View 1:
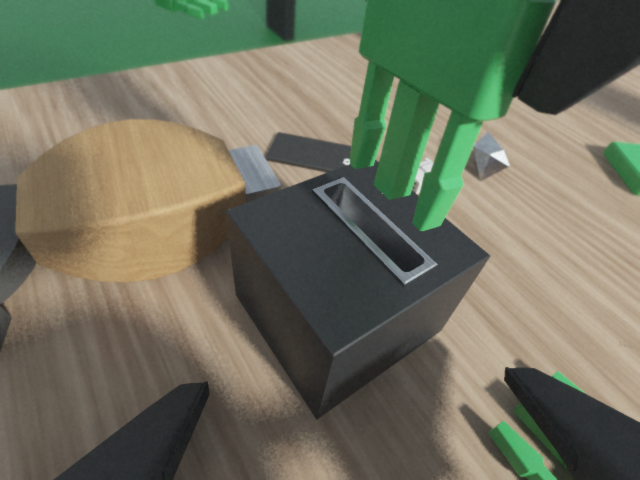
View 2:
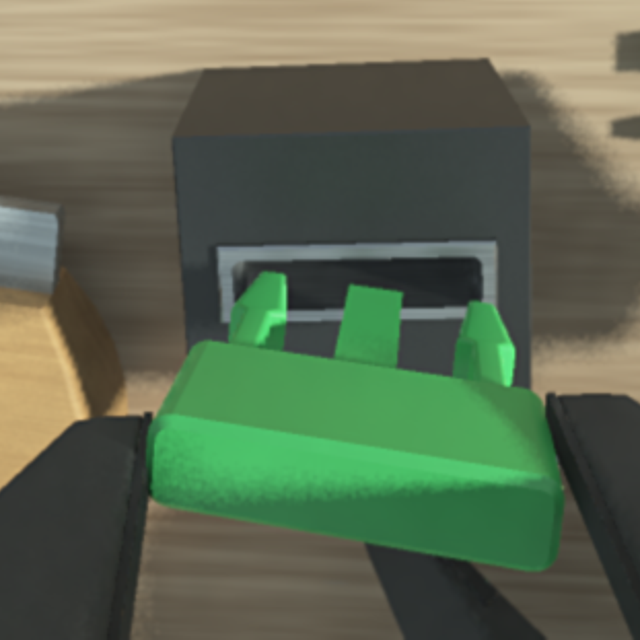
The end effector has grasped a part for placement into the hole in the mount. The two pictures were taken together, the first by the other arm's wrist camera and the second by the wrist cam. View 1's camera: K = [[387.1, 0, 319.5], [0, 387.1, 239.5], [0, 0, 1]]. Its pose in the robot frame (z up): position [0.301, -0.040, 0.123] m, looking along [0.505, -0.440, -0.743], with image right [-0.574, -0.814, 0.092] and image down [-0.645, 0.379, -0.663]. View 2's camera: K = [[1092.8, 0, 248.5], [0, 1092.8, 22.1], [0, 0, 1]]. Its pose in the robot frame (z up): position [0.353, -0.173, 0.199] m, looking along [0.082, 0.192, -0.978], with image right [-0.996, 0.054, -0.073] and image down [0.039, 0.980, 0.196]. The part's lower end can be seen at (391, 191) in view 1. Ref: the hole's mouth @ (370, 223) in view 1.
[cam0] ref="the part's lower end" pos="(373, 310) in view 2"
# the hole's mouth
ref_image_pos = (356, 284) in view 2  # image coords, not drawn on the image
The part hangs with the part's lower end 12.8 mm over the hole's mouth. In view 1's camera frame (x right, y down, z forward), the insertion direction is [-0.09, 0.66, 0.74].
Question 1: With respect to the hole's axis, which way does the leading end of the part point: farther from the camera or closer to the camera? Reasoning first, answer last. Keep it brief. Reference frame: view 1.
Leading end at (391, 191)
30 mm back along its center line: (424, 73)
If it were straight, that would be at (424, 79)
The difference has a component of 7.9 px farther from the camera
At about 2.09 px/mm, that's 7.9 / 2.09 = 3.8 mm
Its rear end leans asin(3.8 / 30) = 7° that way, so its leading end points closer to the camera
Answer: closer

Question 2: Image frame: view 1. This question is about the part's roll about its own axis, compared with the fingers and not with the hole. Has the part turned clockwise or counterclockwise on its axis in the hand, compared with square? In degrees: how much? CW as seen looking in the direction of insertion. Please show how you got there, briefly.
Across its leading end, its midline runs from (380, 193) to (401, 189)
Square in the fingers, that would run from (382, 194) to (400, 188)
So it's rolled about 8° clockwise
Answer: 8° clockwise

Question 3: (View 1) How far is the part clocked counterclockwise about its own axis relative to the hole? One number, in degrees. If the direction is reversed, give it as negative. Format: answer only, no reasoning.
-7
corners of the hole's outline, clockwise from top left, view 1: (321, 190), (342, 181), (427, 261), (405, 274)
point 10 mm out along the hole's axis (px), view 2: (358, 314)
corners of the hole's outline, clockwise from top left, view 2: (231, 261), (482, 255), (483, 307), (234, 311)
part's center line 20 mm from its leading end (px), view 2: (364, 371)
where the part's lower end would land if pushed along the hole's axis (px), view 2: (370, 271)
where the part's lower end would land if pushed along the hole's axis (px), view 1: (380, 225)
